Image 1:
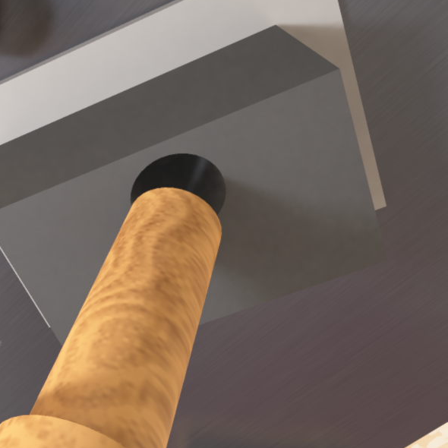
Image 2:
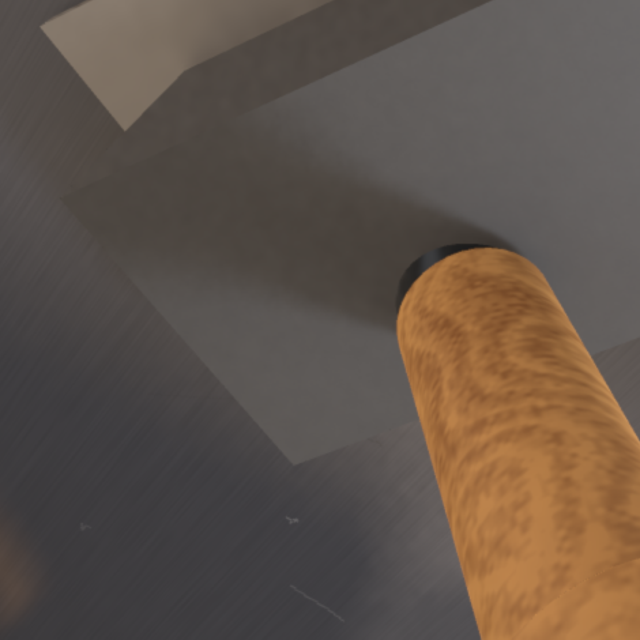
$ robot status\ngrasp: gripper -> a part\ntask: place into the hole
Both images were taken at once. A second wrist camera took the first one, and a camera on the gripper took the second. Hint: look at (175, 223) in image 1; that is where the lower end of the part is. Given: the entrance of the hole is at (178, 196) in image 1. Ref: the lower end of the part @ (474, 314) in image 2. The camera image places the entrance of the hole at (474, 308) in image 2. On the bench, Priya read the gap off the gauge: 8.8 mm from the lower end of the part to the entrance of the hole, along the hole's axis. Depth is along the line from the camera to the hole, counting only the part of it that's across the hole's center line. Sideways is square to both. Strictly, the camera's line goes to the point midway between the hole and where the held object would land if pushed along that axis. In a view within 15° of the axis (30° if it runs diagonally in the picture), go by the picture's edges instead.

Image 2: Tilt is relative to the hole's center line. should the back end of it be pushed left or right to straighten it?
left
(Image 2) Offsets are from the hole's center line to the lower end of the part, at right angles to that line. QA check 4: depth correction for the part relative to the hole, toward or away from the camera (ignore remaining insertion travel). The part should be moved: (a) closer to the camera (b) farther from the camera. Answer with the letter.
b
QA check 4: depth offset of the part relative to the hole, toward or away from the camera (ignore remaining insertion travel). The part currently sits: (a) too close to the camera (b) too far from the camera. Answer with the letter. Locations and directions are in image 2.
a
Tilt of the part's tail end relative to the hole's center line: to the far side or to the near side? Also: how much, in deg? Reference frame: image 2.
Near side, 13°
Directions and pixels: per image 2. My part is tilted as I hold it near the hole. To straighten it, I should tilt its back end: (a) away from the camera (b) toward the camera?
a
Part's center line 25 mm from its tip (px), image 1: (157, 271)
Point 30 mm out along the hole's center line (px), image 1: (196, 245)
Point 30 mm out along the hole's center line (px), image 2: (447, 410)
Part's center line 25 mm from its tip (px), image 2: (503, 382)
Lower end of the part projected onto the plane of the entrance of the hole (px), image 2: (481, 287)
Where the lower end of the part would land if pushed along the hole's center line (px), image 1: (170, 209)
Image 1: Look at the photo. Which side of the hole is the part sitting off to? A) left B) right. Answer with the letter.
A
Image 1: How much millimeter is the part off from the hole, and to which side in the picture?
3.9 mm to the left
